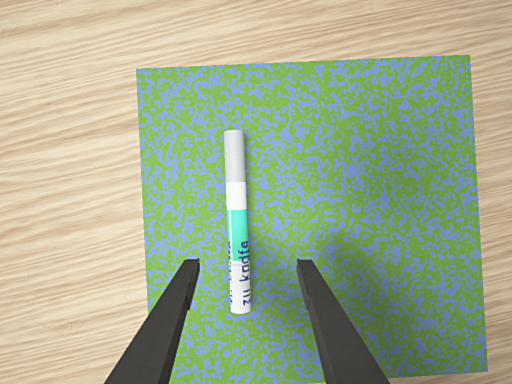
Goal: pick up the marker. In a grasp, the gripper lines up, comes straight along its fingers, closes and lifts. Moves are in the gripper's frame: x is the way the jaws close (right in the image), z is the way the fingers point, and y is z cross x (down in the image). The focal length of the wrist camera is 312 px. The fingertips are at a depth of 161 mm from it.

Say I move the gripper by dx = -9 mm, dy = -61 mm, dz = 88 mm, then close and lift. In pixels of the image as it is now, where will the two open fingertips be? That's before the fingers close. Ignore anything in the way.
(201, 121) and (271, 122)

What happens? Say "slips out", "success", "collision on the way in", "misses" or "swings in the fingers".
misses

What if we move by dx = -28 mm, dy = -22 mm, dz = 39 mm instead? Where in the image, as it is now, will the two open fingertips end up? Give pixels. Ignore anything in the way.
(161, 196) and (243, 197)

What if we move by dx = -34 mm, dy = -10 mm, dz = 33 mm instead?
(150, 219) and (234, 220)

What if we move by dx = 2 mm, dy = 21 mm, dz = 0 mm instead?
(205, 297) and (298, 297)

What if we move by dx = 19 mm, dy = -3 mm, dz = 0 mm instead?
(236, 259) and (333, 259)
